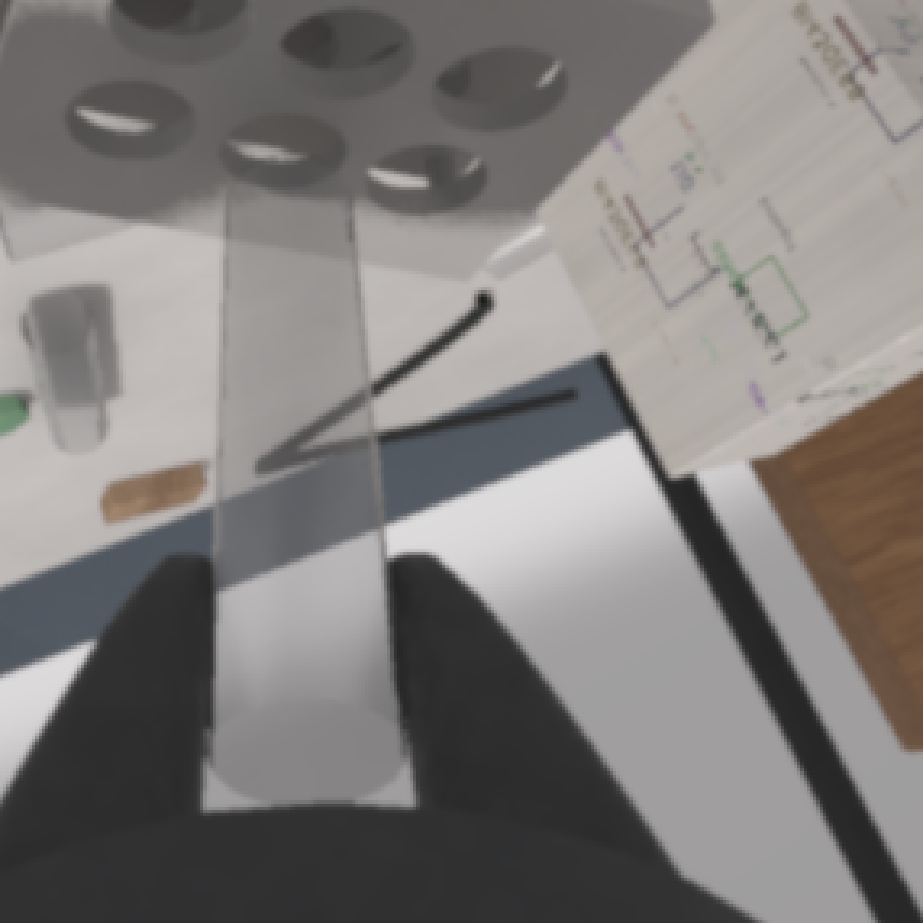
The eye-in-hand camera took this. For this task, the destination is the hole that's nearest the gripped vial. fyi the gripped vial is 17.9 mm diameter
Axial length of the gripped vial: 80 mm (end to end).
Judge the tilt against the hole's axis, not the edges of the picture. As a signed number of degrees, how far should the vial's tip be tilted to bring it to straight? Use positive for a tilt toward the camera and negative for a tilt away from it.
+18°
